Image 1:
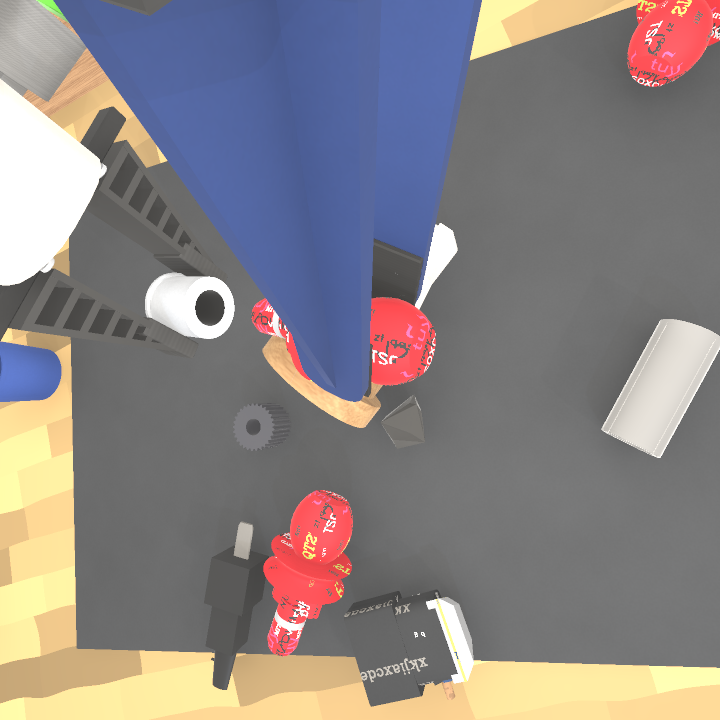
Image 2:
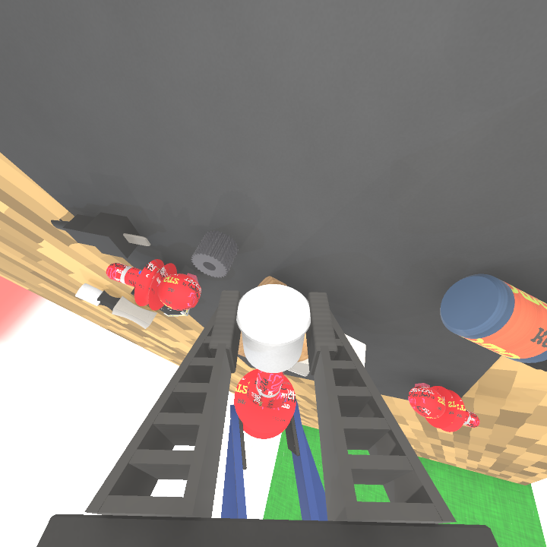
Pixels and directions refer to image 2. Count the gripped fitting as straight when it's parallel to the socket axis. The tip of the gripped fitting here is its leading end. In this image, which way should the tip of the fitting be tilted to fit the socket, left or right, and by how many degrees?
Left, 6 degrees
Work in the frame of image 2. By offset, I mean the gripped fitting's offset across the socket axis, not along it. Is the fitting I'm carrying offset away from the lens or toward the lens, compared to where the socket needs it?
It's offset away from the lens.
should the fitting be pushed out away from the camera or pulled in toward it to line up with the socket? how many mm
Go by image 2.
pulled in toward the camera, 2.1 mm
